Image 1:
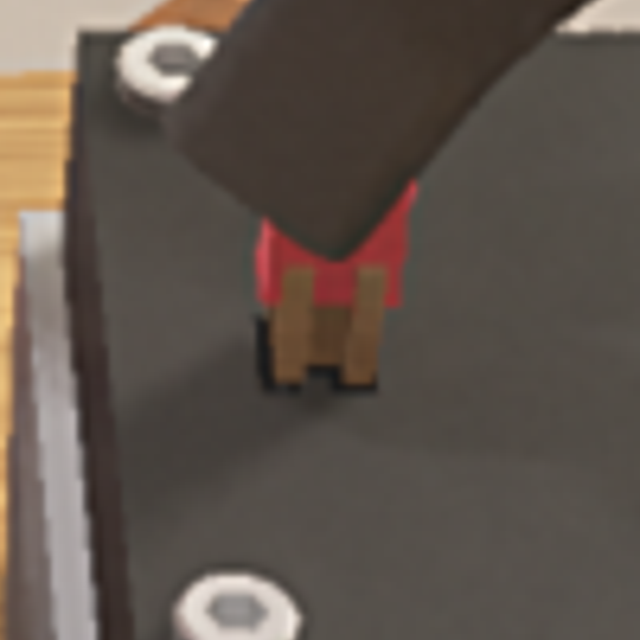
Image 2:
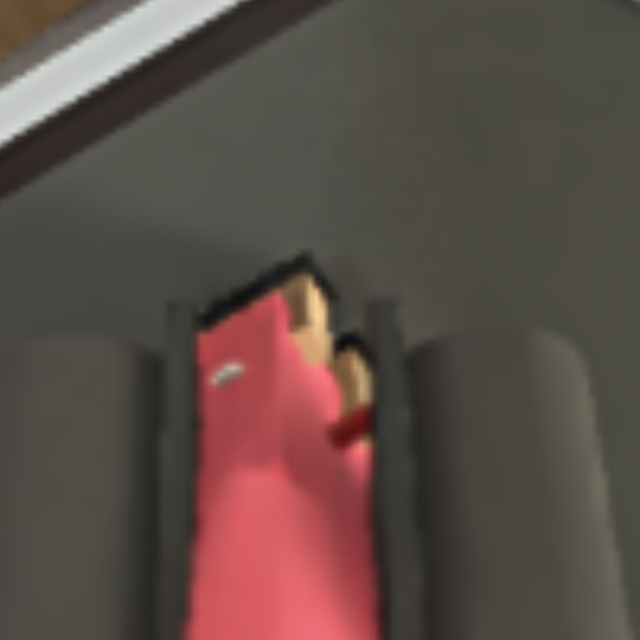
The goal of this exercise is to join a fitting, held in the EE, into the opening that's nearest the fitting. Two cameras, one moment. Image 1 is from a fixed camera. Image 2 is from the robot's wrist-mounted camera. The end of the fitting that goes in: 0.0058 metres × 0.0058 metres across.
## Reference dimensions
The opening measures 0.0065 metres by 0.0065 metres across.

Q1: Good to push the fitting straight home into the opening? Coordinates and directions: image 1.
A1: Yes. It's lined up and straight, so guide it straight in.

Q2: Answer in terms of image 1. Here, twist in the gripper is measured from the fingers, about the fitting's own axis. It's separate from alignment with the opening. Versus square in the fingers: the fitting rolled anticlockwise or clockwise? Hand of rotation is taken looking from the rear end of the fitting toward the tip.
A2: Anticlockwise
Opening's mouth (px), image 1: (314, 353)
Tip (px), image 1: (320, 350)
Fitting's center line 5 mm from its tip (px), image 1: (327, 285)
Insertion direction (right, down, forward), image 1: [-0.02, 0.74, 0.67]
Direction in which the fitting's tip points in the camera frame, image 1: [-0.02, 0.74, 0.67]
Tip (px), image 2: (283, 357)
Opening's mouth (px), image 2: (279, 350)
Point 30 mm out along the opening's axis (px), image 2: (284, 629)
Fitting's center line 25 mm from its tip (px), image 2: (287, 577)
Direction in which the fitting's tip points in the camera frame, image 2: [-0.05, -0.34, 0.94]
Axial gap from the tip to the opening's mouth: 0.2 mm
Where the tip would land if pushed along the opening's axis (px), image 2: (283, 356)
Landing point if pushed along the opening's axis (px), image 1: (319, 352)

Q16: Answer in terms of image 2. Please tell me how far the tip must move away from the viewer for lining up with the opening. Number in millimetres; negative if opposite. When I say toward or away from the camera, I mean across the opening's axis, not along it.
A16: -0.3
